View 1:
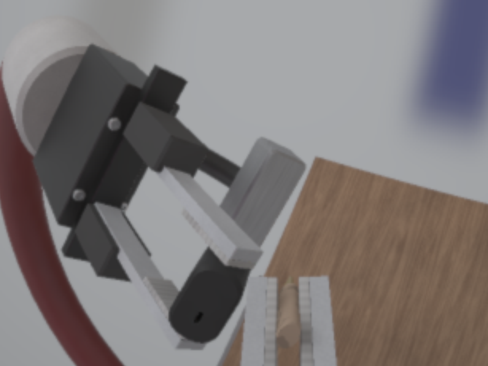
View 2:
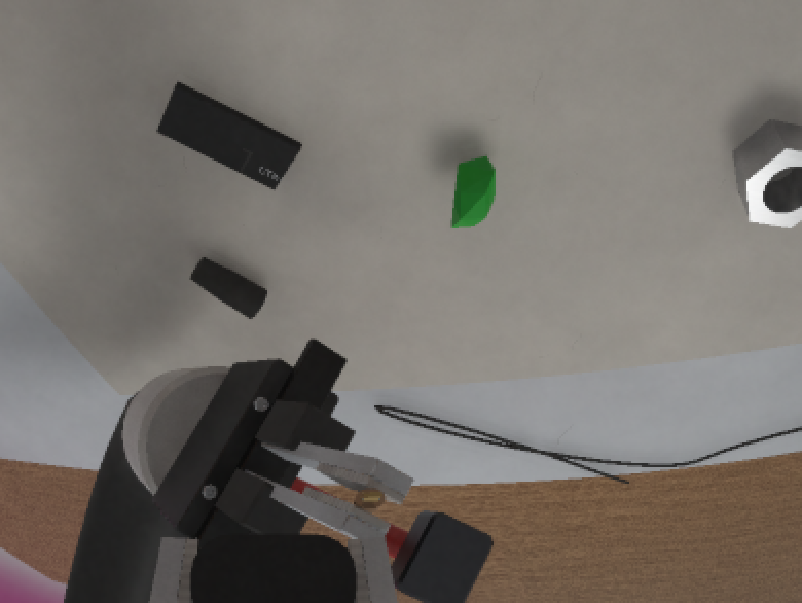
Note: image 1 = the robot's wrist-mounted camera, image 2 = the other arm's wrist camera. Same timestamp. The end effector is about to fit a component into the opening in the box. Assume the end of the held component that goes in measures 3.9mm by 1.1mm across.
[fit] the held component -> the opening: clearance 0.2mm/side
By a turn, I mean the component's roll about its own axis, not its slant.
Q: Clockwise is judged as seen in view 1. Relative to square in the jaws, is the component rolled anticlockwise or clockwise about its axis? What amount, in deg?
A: 29° clockwise
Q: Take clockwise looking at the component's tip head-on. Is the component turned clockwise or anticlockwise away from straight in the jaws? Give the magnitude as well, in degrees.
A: 29° anticlockwise
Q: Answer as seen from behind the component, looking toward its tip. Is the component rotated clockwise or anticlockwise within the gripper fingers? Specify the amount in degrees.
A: 29° clockwise
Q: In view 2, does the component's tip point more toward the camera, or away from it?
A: toward
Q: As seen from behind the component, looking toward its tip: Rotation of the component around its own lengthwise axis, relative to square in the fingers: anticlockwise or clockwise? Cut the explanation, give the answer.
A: clockwise
